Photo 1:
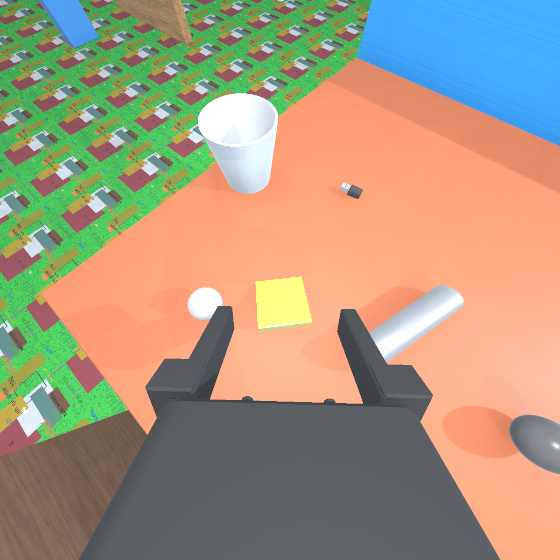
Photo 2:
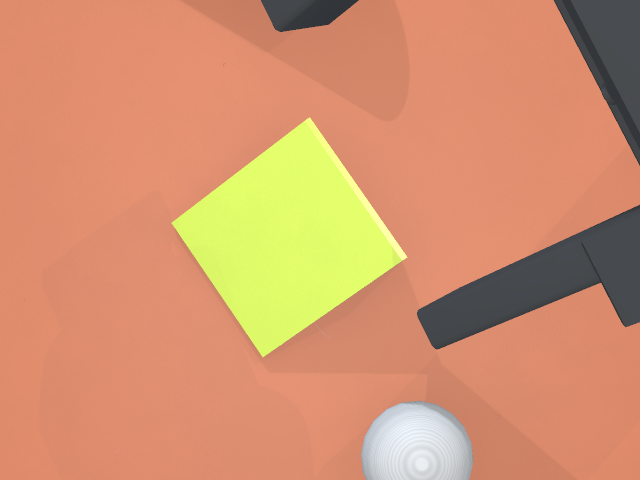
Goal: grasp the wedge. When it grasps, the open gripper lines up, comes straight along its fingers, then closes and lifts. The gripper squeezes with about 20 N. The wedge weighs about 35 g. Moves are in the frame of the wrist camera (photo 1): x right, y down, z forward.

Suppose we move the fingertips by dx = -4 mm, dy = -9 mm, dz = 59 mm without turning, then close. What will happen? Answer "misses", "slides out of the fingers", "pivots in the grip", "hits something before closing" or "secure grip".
secure grip
